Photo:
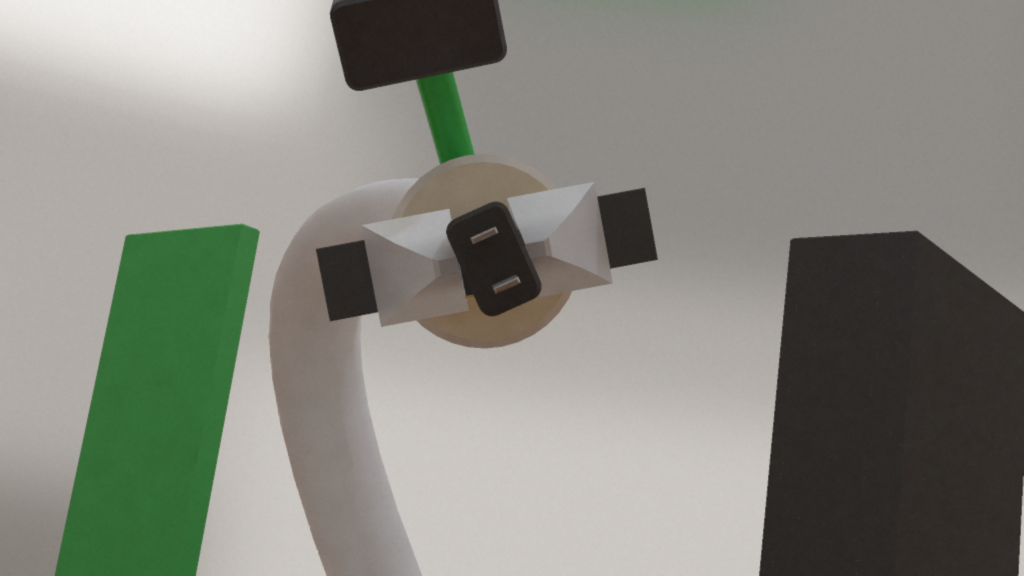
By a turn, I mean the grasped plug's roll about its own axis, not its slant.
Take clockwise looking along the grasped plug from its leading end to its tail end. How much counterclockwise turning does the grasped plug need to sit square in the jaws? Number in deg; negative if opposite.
-14
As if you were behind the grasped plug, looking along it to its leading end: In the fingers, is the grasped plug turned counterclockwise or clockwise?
Clockwise
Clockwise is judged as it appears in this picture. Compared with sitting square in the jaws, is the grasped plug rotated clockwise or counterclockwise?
Counterclockwise
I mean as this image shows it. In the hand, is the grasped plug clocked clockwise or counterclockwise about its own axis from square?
Counterclockwise
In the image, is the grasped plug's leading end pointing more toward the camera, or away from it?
Toward
